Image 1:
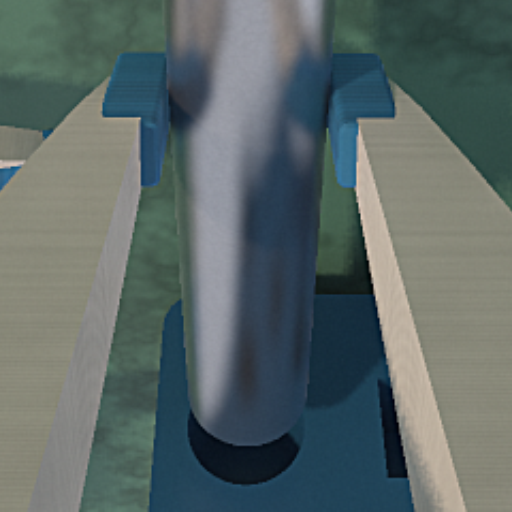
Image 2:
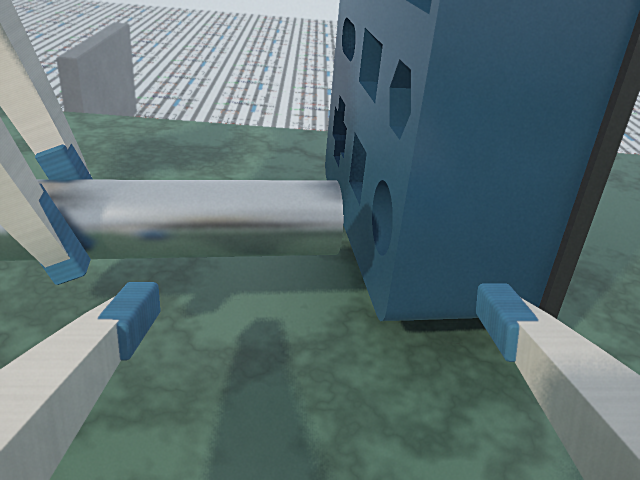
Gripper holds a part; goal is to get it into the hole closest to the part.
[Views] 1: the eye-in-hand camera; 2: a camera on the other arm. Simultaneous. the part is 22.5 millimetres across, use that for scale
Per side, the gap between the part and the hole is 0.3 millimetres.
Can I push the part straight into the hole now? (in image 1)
Yes. It's lined up and straight, so guide it straight in.
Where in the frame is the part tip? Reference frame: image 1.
[247, 387]
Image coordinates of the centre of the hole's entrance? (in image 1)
[245, 425]
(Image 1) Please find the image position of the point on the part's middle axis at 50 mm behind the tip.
[248, 218]
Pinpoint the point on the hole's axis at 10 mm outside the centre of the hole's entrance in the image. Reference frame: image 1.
[246, 399]
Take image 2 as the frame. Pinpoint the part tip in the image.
[335, 217]
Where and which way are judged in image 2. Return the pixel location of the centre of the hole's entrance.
[381, 218]
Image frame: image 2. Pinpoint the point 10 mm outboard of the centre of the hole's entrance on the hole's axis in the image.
[349, 218]
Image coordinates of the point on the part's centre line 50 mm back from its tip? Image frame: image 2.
[165, 219]
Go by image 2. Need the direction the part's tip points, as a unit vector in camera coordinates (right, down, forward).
[0.99, -0.01, 0.16]
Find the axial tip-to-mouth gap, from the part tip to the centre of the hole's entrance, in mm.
14.3 mm
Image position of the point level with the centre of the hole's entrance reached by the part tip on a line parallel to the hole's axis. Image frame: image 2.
[381, 217]
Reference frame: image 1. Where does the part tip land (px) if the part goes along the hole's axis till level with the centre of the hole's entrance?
[247, 425]
